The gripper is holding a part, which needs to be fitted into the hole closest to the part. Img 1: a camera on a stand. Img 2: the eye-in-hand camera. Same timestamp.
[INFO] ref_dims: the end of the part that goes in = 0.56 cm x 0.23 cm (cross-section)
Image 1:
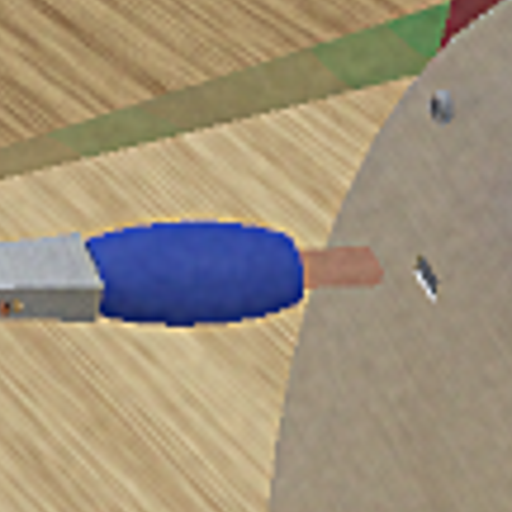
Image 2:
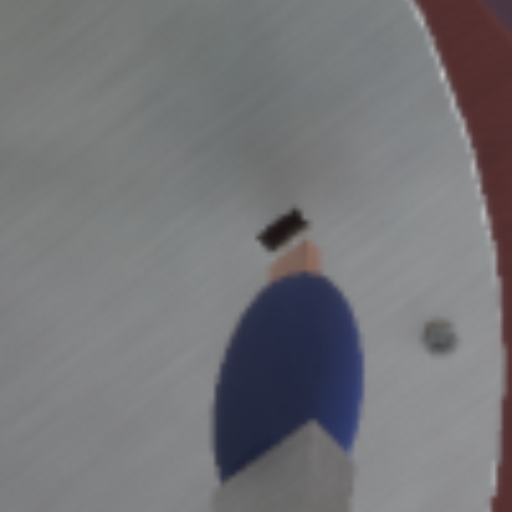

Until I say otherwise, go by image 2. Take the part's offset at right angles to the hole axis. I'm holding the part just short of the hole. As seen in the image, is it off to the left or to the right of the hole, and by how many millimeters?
To the right, 1.7 mm

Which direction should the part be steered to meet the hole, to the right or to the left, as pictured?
It should be steered to the left.

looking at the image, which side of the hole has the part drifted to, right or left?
right
